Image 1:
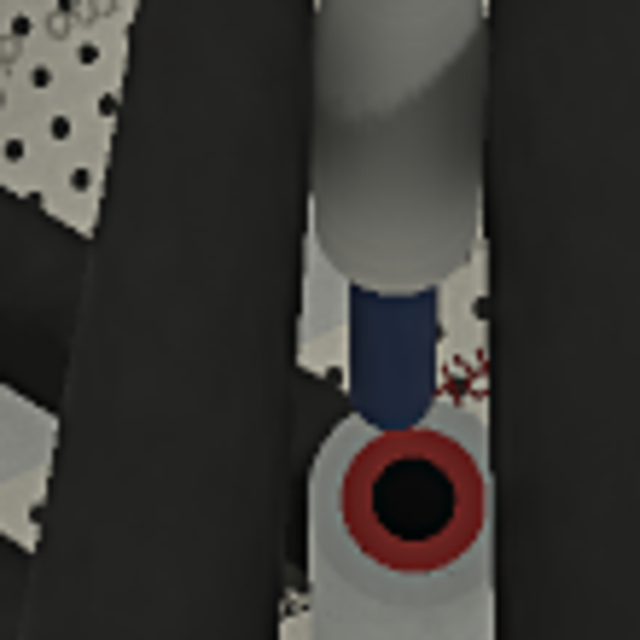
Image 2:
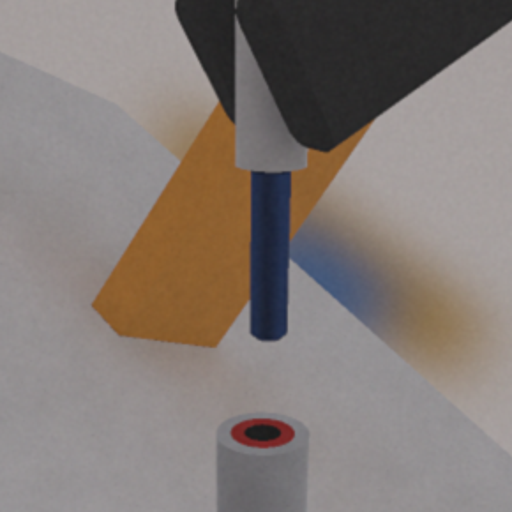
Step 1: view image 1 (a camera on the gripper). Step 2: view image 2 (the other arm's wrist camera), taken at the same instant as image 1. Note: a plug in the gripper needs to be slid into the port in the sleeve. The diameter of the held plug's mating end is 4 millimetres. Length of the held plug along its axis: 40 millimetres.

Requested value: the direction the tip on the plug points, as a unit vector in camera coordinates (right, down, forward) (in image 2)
[0.00, 0.92, 0.40]
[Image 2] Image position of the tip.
[268, 337]
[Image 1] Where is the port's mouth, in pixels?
[413, 499]
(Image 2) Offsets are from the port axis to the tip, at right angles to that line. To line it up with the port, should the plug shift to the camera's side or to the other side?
the other side
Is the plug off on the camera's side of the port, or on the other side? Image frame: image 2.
the camera's side
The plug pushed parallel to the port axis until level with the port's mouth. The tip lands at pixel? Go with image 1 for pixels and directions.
[389, 496]
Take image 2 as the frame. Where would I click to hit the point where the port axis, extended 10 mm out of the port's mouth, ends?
[263, 350]
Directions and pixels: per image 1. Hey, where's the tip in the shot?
[391, 395]
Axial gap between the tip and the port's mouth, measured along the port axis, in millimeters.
11.9 mm
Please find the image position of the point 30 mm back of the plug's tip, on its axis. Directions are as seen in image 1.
[399, 72]
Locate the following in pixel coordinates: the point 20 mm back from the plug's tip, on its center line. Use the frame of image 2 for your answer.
[271, 144]
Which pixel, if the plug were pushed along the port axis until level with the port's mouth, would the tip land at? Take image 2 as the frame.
[266, 437]
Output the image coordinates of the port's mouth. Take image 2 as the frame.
[262, 432]
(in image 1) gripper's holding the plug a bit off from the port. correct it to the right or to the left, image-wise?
to the right
